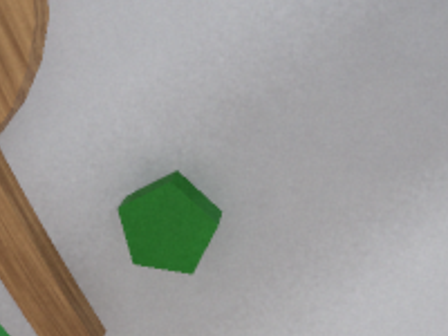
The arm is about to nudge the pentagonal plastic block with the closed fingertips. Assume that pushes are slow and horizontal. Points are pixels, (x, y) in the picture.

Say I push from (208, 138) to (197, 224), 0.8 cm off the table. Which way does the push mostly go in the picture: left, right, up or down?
down

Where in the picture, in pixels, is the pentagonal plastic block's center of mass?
(169, 224)

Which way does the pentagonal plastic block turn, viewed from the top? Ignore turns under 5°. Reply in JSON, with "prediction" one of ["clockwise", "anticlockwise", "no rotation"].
{"prediction": "clockwise"}
